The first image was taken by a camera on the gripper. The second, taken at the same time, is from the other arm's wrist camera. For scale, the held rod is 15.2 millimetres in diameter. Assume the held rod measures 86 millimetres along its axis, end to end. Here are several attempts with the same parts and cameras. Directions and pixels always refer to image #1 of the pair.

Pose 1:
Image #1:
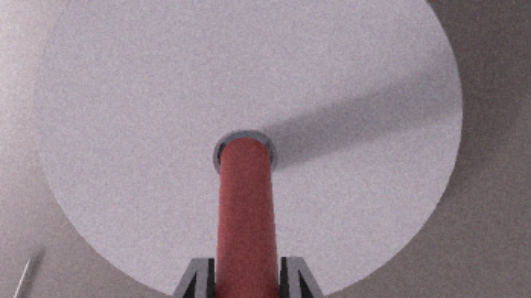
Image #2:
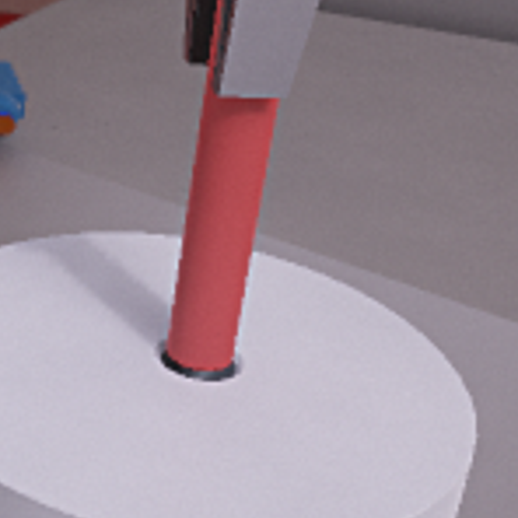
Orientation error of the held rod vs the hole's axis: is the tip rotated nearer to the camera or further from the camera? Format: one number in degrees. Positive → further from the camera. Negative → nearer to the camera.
-0.3
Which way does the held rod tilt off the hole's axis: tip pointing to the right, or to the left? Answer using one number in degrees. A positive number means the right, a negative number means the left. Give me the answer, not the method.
-0.2
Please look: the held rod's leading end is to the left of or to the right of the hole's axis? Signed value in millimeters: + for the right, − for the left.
0.0
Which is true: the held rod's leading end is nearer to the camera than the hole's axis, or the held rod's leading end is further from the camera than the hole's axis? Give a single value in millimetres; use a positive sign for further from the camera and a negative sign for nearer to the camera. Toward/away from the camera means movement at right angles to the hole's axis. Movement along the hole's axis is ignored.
-0.1
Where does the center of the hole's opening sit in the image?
(245, 158)

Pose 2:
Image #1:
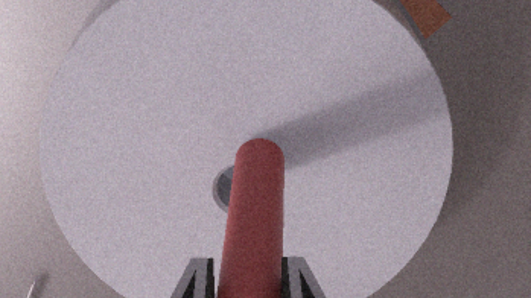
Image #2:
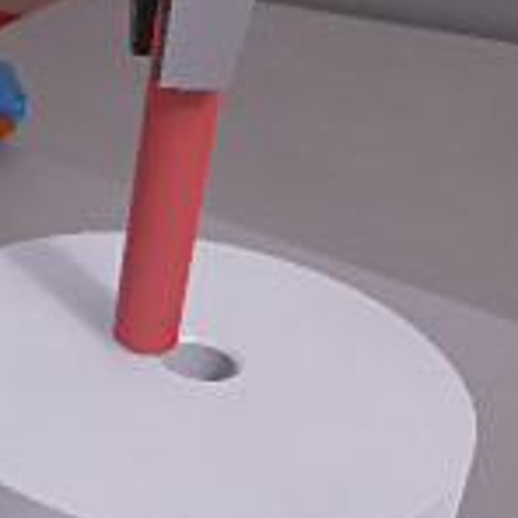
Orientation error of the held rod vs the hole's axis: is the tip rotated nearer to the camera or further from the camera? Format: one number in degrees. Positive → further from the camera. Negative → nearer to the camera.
0.0
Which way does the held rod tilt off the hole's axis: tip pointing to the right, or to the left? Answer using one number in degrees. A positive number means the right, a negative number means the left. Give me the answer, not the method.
3.2
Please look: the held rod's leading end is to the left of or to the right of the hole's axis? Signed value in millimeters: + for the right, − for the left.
5.4
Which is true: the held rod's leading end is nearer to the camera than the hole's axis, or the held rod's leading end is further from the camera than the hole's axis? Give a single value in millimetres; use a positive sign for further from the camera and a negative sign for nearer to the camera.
-11.7
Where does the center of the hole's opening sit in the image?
(243, 190)

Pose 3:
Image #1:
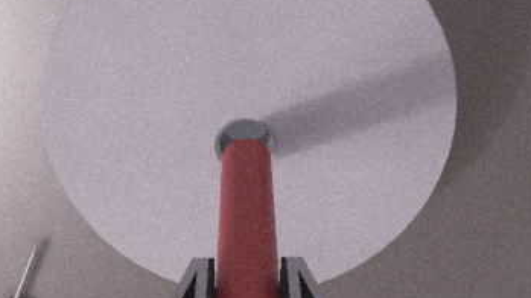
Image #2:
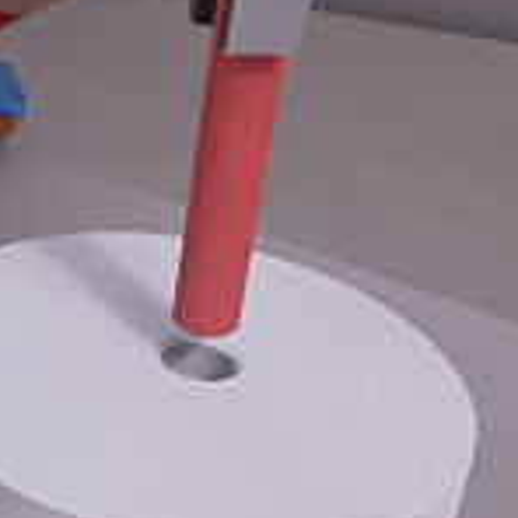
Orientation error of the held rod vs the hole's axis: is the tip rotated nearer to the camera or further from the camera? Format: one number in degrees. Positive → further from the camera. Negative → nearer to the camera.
0.0
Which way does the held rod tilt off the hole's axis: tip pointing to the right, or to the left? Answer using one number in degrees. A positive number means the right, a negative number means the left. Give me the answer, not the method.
0.0
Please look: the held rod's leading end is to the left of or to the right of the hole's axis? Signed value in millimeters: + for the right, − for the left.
0.0
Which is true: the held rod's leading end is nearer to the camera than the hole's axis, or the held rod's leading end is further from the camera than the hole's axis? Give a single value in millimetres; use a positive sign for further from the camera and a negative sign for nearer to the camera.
0.0
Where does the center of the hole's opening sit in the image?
(246, 146)
